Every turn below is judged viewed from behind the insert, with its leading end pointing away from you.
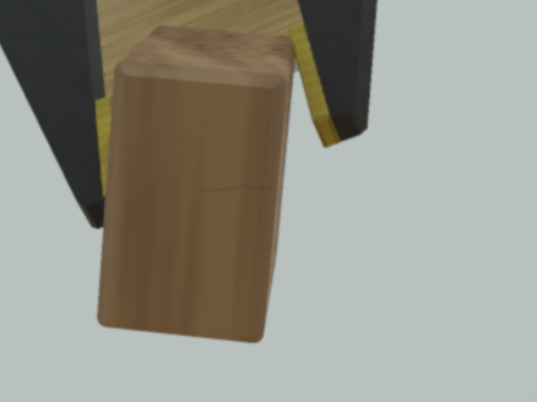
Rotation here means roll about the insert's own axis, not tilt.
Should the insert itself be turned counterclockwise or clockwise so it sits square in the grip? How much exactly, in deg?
clockwise, 26°
